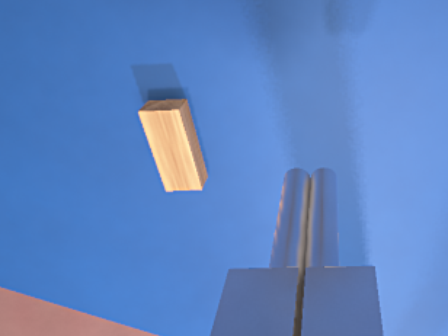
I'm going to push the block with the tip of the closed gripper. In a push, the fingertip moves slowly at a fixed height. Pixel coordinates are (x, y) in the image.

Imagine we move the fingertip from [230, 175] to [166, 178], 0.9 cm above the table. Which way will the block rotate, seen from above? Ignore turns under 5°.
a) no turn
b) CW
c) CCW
b

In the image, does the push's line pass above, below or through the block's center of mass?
Below it

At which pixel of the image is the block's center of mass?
[176, 146]

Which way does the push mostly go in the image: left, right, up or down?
left
